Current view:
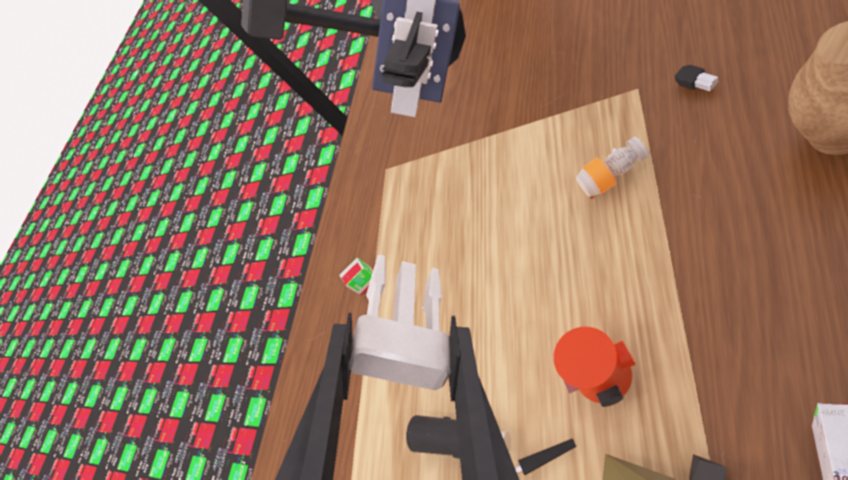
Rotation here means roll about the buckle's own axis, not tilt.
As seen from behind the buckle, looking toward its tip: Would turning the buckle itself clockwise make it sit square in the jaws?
no
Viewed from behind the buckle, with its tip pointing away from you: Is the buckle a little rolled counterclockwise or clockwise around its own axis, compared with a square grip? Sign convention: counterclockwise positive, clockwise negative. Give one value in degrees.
-13.8
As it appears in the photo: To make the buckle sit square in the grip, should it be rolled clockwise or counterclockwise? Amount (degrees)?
counterclockwise, 13.8°
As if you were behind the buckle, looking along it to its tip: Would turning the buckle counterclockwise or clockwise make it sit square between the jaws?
counterclockwise
